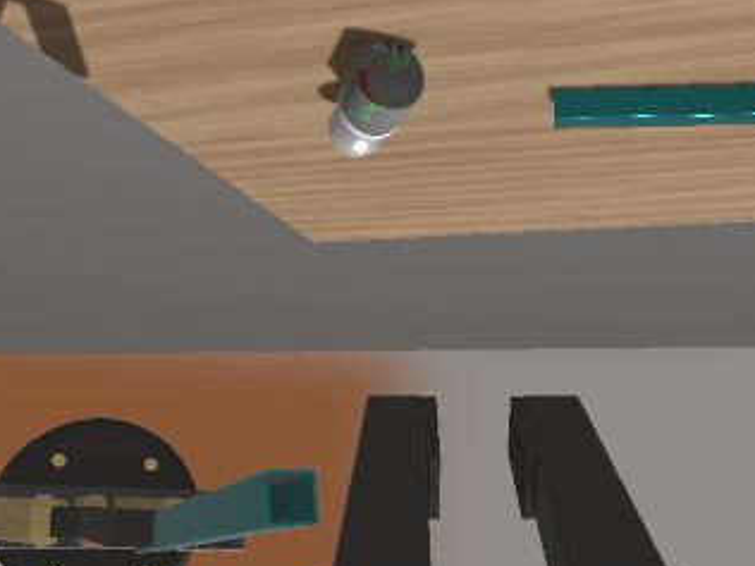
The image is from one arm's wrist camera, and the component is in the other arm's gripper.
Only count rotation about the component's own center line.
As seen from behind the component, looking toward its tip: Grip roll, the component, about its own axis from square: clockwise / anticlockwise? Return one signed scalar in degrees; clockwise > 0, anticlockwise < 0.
5
